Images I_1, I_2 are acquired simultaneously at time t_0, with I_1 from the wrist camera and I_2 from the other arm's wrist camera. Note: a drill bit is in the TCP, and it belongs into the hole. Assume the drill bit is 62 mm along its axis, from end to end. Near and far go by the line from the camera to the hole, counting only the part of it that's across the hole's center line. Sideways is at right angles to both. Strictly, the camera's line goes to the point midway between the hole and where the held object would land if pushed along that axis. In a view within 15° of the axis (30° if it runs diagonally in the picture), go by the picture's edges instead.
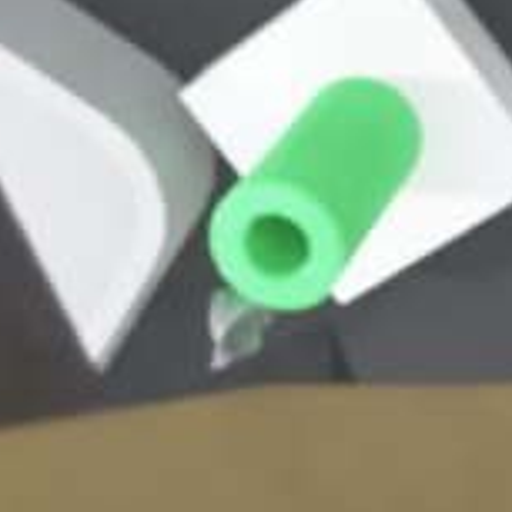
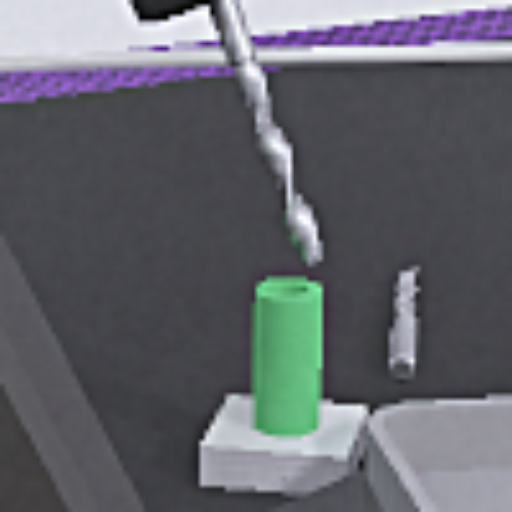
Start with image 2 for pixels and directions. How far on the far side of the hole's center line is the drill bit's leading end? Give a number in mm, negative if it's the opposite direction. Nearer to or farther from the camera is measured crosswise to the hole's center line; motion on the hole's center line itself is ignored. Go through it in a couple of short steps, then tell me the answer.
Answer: Image 2: leading end at (313, 261), hole at (289, 287)
Image 1: leading end at (241, 308), hole at (276, 247)
Let g be the gap along the axis, d the offset away from image 2's camera, and s the offset to the right in image 2
s ≈ 3.8 mm
In image 2 it looks 4.4 mm out along the axis: 0.95 g + 0.3 d = 4.4
In image 1 it looks 0.7 mm across the axis (right is positive): 0.99 d - 0.15 s = 0.7
Solving: g = 4.2 mm, d = 1.3 mm
So: 1.3
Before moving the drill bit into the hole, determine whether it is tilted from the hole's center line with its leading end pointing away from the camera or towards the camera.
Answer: Towards
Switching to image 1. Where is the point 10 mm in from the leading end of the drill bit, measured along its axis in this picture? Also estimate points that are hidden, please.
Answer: (244, 348)
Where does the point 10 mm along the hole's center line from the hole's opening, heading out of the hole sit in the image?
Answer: (235, 301)
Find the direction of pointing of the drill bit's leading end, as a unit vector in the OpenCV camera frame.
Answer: [0.00, -0.34, 0.94]
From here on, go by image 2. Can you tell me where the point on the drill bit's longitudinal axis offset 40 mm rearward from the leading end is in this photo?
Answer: (231, 27)
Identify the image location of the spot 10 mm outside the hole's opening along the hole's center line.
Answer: (290, 229)
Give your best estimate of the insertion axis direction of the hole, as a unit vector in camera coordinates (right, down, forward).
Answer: [-0.02, 0.90, 0.44]
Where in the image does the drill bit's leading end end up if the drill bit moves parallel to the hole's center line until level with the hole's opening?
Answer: (312, 285)
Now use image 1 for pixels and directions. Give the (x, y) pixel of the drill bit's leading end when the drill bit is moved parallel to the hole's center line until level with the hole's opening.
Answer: (258, 285)
